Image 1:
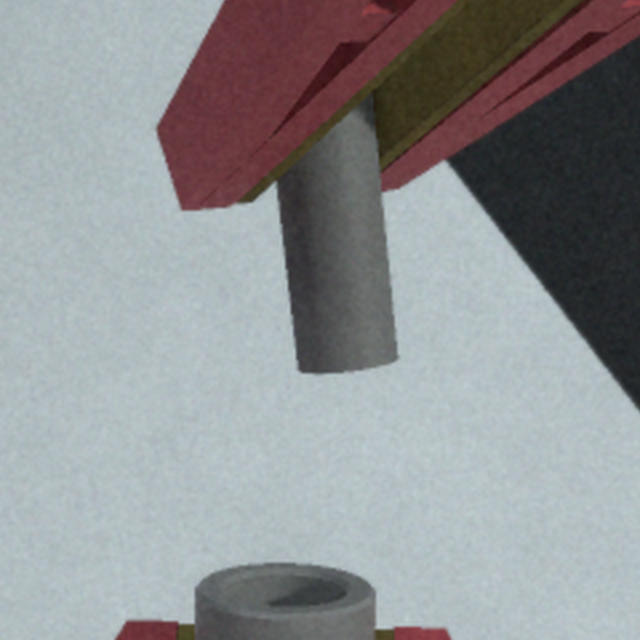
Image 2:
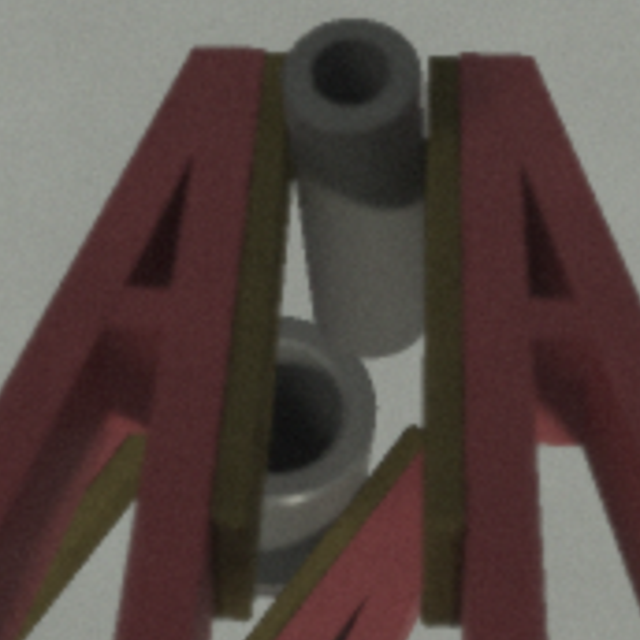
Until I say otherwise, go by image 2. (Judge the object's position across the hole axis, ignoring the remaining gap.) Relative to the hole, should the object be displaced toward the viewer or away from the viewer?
Toward the viewer

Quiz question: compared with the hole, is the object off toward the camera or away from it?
Away from it

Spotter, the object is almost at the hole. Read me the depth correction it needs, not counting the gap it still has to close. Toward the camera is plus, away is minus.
+0.9 mm

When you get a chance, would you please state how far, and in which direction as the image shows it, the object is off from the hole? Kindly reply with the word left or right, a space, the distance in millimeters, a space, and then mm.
right 5.9 mm

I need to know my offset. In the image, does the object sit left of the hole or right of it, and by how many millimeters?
Right of it, 5.9 mm

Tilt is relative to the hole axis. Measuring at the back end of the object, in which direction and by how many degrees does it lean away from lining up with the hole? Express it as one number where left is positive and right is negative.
+6°

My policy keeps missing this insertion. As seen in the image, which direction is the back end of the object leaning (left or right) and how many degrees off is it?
Left, 6 degrees

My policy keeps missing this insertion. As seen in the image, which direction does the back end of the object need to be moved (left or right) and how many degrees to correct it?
Right, 6 degrees

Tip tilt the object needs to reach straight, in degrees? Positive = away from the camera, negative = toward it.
+5°

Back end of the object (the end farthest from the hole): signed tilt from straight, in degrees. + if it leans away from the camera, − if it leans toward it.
5°

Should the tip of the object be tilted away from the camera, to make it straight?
Yes
